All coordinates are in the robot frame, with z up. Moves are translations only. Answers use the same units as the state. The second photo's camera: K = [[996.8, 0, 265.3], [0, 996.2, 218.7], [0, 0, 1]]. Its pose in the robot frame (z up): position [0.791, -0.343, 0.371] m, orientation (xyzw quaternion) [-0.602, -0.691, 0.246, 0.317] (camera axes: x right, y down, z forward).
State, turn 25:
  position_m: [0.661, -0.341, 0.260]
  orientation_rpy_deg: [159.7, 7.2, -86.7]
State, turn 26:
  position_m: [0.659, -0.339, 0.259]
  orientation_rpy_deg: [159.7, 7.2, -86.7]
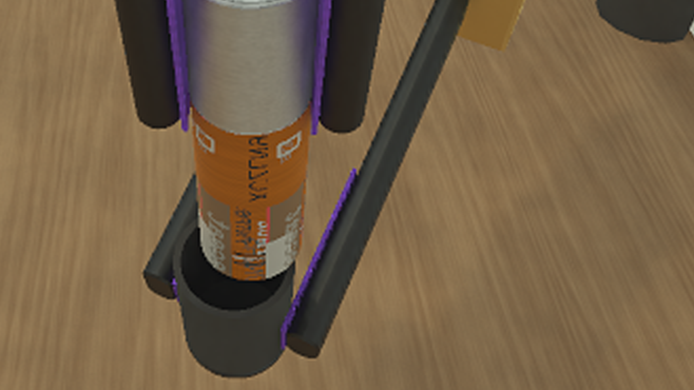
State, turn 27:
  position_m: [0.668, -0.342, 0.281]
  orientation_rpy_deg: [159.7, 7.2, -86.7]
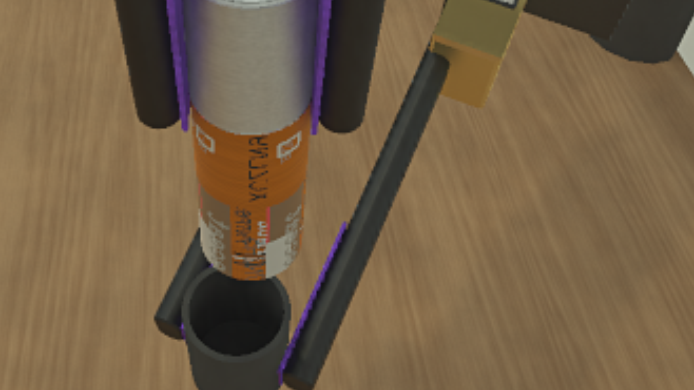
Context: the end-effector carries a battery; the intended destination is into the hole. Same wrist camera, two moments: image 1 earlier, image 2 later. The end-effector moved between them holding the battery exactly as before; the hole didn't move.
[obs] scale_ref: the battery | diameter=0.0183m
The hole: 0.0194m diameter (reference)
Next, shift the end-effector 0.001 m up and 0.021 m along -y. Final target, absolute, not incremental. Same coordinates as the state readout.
[0.668, -0.363, 0.282]
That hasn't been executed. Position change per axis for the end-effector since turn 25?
[0.007, -0.001, 0.021]
